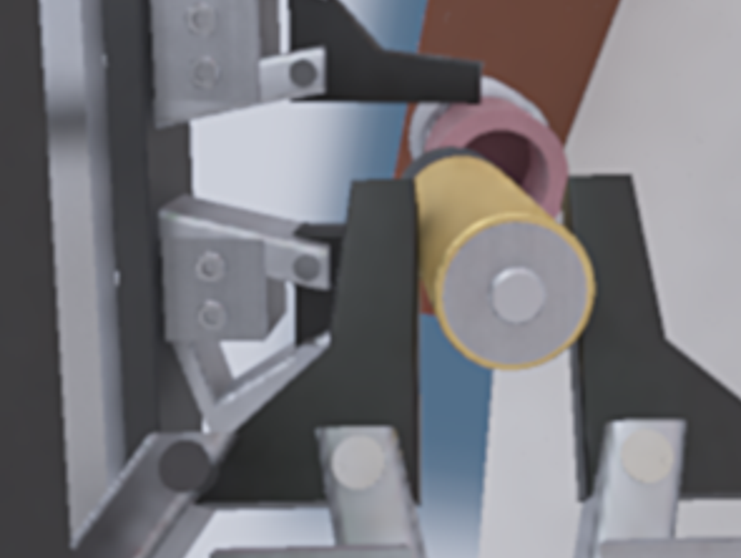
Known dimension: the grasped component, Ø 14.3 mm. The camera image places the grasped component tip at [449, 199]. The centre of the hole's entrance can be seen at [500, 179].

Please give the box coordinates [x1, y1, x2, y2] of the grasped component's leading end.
[395, 146, 502, 251]

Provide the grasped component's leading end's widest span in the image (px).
108

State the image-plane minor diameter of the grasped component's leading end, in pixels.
105

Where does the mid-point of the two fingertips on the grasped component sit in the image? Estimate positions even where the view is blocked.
[490, 192]

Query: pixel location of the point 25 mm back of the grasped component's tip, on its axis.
[475, 237]

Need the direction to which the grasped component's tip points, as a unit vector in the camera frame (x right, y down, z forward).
[-0.12, -0.17, 0.98]

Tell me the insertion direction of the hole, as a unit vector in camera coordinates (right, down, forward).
[-0.07, -0.18, 0.98]

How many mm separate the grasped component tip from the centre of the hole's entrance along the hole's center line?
Hard to tell from nearly end-on: probably 13 to 31 mm. A look from the side would help.

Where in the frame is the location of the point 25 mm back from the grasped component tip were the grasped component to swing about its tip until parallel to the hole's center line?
[464, 239]

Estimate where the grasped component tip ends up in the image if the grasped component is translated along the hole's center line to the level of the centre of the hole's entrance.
[440, 175]

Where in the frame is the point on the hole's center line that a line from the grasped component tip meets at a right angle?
[517, 202]

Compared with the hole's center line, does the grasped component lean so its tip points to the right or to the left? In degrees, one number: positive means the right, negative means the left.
-3

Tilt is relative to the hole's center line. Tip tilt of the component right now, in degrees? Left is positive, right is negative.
+3°

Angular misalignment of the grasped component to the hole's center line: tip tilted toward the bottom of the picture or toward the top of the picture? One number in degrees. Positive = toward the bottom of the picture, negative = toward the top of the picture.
1

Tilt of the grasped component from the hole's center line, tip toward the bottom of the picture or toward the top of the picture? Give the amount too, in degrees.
1° down
